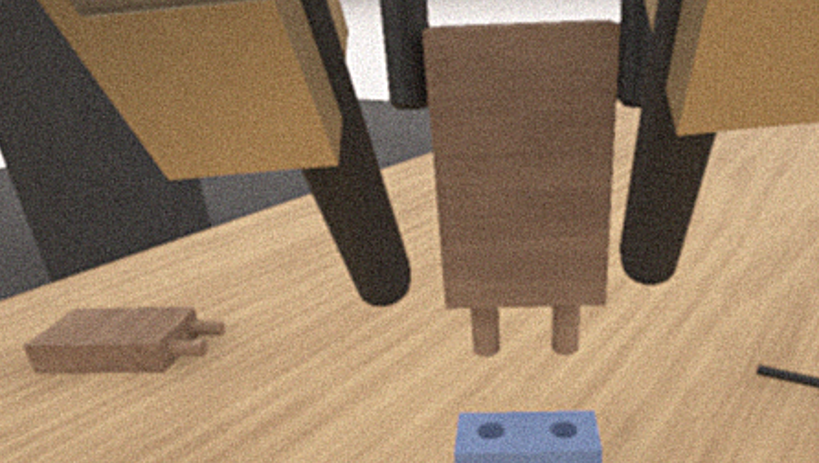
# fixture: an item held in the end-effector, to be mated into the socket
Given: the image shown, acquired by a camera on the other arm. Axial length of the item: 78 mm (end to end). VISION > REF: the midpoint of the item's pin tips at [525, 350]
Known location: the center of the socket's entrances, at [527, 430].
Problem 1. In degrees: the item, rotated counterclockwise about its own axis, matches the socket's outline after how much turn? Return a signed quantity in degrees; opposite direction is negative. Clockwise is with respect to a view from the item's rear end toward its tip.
0
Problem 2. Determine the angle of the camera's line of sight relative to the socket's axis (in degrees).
54
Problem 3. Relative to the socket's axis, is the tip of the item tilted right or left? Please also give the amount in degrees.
0°
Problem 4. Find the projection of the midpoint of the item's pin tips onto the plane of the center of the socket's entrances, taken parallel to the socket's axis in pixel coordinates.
[527, 430]
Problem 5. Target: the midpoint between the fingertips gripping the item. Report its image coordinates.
[521, 107]
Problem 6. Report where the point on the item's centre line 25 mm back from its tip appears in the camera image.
[524, 261]
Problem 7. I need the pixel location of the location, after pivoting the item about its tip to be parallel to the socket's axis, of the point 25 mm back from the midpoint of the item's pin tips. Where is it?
[524, 261]
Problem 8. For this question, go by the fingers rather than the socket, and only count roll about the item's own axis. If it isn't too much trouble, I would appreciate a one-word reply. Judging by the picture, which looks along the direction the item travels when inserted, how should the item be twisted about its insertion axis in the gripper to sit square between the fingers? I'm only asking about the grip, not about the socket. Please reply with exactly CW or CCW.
CW
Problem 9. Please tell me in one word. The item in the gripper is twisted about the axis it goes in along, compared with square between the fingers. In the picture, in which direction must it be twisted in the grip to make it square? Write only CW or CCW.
CW
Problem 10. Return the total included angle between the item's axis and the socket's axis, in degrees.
0
